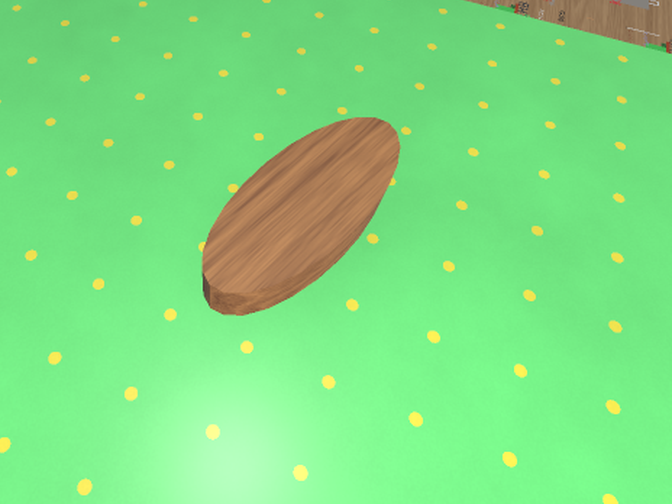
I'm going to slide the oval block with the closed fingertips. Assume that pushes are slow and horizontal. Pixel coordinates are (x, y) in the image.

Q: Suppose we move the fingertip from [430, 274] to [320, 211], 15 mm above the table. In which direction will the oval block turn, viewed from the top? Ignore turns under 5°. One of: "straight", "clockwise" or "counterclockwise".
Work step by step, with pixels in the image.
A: In the image, it goes mostly left.
The center of mass is at [303, 210]. Projected to the push's height, it's at [305, 202].
The push's line passes through the center of mass.
Pushing left, through the center of mass, slides it with almost no turn.
Answer: straight
